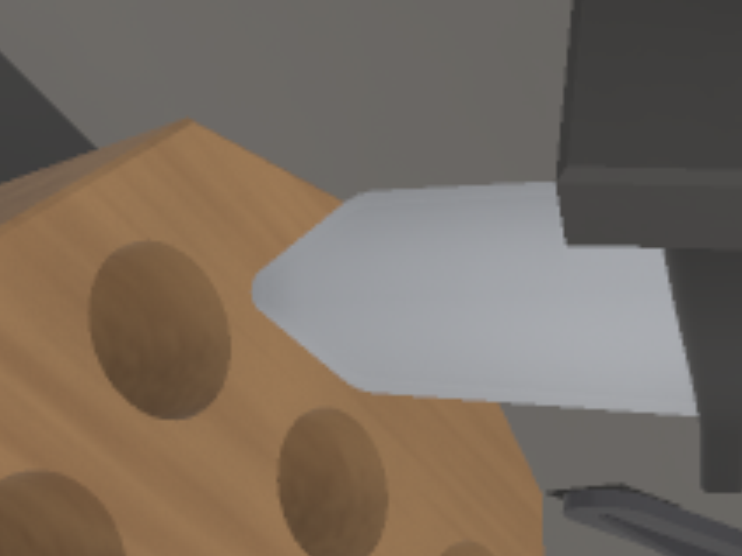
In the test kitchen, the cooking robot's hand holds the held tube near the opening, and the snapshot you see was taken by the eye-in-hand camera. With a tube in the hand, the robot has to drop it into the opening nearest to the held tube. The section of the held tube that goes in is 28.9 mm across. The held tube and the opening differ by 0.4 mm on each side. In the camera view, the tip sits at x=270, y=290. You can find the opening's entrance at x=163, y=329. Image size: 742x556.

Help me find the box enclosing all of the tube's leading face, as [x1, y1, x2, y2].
[251, 267, 289, 314]
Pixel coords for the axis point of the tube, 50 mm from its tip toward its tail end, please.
x=509, y=293
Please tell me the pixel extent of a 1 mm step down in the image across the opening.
6.2
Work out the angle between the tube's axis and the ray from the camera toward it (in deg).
37.4°
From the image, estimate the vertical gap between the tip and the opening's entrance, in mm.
25.0 mm
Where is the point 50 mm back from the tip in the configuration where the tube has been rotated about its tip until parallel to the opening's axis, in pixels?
x=544, y=215
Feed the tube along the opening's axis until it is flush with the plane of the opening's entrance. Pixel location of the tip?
x=153, y=323
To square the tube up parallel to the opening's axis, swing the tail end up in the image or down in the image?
up
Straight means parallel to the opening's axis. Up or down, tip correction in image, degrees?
Down 10.0°
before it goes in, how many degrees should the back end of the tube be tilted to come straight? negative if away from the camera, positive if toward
-12.9°
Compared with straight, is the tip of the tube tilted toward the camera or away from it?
The tip is tilted 12.9° away from the camera.
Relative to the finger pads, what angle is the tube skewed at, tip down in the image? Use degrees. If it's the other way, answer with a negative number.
-15.8
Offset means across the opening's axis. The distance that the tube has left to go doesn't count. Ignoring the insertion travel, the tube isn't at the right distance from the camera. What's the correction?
Move it farther from the camera.
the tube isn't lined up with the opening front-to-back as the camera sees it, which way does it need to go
back, away from the camera
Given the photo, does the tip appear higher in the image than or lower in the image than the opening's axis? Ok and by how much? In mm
higher, 1.4 mm
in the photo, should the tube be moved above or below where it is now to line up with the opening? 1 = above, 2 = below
2
